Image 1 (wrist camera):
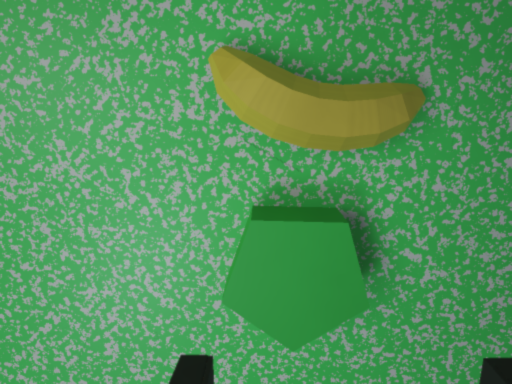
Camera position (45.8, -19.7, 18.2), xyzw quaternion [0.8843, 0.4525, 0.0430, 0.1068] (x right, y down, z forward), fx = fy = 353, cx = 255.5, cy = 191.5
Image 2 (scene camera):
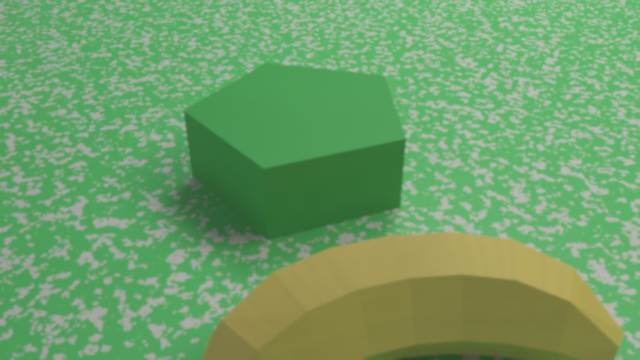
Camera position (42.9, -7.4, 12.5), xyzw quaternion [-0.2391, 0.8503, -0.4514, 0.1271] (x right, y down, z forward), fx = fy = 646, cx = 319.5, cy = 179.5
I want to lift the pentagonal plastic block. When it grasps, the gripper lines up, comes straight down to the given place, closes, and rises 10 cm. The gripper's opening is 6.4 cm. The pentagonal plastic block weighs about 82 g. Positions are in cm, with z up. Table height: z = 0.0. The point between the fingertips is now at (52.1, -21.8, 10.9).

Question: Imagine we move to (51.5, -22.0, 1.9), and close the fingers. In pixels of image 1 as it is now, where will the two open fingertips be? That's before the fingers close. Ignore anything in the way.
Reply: (229, 235) and (360, 235)

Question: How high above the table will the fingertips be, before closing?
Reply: 1.9 cm

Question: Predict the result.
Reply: It's held firmly, and lifts cleanly.
